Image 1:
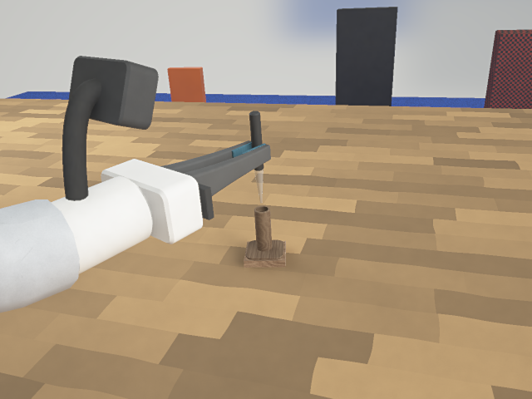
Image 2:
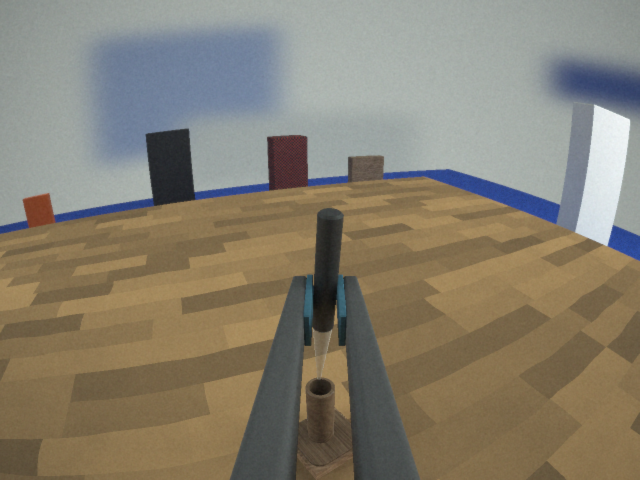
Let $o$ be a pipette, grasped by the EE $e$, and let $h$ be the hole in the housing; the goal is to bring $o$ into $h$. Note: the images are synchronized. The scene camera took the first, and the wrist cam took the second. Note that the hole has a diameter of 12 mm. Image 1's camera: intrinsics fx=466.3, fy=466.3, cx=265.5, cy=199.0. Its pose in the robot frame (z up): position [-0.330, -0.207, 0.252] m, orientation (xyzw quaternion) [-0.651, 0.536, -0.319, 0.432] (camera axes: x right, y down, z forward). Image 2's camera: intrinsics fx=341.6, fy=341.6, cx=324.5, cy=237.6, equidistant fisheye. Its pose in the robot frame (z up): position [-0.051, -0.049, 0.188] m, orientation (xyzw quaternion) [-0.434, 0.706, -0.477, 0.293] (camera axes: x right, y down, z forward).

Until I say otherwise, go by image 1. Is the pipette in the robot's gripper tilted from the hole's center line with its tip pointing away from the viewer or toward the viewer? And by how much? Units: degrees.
away, 6°

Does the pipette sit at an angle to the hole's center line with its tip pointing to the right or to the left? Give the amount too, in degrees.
right, 1°
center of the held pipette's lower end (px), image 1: (261,202)
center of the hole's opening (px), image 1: (262,209)
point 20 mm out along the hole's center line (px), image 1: (261,190)
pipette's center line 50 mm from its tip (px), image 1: (257,155)
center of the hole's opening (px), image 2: (320,387)
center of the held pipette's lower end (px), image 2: (318,378)
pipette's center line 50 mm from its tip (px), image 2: (324,303)
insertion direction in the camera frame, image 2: [0.00, 0.93, 0.37]
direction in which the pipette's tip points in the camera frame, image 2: [-0.06, 0.89, 0.45]
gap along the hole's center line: 6.6 mm
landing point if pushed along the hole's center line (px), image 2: (319,387)
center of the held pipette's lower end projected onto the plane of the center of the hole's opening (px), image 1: (261,209)
